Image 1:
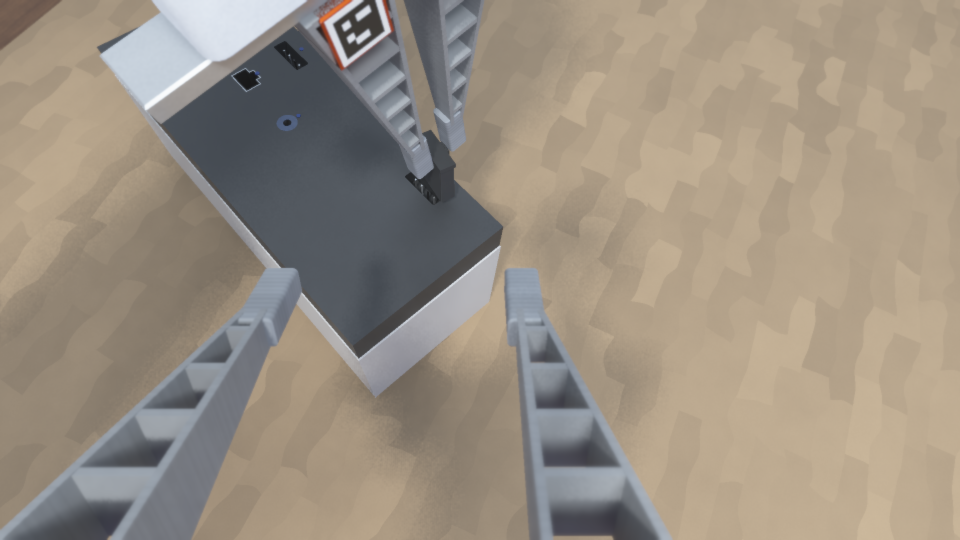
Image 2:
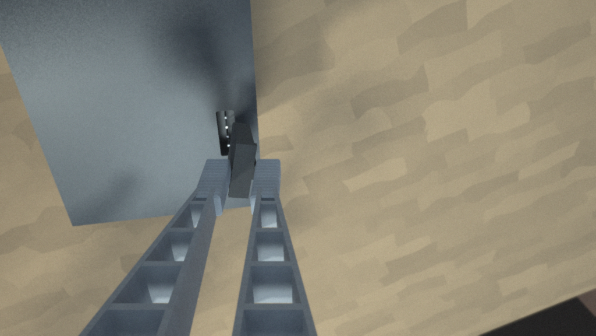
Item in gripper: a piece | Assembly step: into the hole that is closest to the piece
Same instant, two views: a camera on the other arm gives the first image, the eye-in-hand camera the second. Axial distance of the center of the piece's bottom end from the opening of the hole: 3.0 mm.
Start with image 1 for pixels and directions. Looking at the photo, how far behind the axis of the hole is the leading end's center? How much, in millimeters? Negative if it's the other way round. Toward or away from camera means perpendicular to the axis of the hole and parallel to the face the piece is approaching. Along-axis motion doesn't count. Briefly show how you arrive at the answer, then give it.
Image 1: leading end at (437, 184), hole at (424, 186)
Image 2: leading end at (237, 145), hole at (227, 133)
Let g be the gap along the axis, d the offset away from image 1's camera, and s the offset to the right in image 1
s ≈ 5.6 mm
In image 1 it looks 0.9 mm out along the axis: 0.56 g + 0.83 d - 0.02 s = 0.9
In image 2 it looks 5.0 mm out along the axis: 0.47 g - 0.71 d + 0.53 s = 5.0
Solving: g = 3.1 mm, d = -0.8 mm
Answer: -0.8
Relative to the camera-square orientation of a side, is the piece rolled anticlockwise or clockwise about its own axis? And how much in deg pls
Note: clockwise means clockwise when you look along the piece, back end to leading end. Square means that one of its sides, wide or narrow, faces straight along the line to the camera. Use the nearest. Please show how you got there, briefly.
Across its leading end, its midline runs from (430, 187) to (444, 181)
Square to the camera, that would run from (429, 184) to (444, 183)
So it's rolled about 26° anticlockwise
Answer: anticlockwise, 26 degrees
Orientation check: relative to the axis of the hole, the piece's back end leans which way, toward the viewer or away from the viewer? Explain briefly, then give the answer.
If it were straight, the piece would be seen about 34° from end-on
It's seen about 39° from end-on
Its back end leans 39 - 34 = 5° away from the viewer, so its leading end points toward the viewer
Answer: away
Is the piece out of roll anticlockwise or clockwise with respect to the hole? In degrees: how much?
clockwise, 13 degrees
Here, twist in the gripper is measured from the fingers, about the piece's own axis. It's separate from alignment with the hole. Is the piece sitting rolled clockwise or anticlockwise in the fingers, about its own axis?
clockwise
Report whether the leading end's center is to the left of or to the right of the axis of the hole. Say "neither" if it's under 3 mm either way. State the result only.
right
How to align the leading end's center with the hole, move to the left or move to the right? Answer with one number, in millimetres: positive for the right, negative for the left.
-5.6
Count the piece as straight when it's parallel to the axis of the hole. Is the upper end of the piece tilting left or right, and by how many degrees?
Left, 2 degrees
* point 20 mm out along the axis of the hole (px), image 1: (423, 159)
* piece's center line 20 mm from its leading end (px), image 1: (435, 153)
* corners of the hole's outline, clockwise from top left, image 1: (404, 176), (416, 168), (445, 196), (433, 205)
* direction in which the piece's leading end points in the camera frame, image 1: [-0.03, 0.50, 0.86]
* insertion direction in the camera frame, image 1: [-0.07, 0.43, 0.90]
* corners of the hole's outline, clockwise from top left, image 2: (215, 111), (233, 110), (238, 154), (221, 156)
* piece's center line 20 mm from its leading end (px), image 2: (242, 169)
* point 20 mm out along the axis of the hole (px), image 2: (228, 160)
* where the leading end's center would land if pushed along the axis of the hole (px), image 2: (237, 142)
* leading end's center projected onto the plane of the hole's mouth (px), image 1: (437, 188)
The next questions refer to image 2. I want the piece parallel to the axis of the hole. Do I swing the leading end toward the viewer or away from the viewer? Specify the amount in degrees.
toward, 5 degrees
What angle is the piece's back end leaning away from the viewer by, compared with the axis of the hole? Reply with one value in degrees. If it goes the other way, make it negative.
-5
